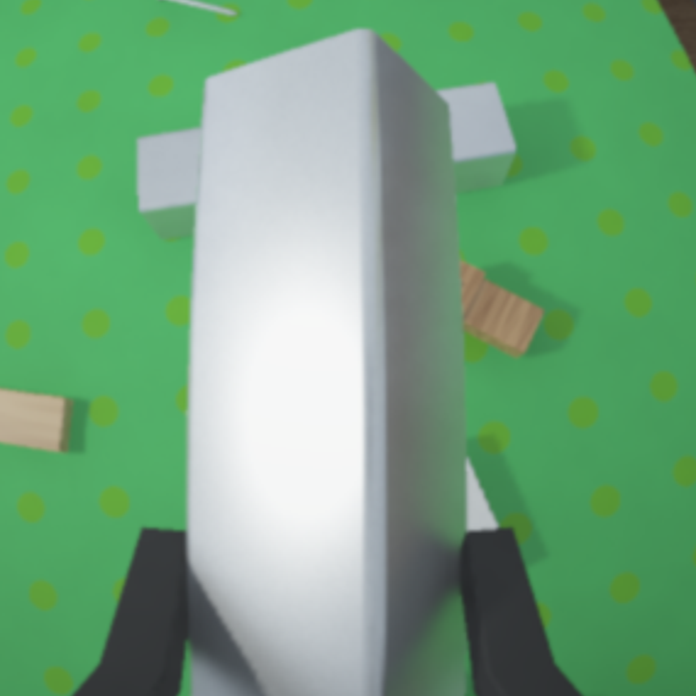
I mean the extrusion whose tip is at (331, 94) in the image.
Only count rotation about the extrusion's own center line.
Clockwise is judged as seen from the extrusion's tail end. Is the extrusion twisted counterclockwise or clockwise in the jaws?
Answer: counterclockwise

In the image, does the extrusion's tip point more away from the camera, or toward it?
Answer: away

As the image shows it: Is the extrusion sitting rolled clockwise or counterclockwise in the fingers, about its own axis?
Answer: counterclockwise
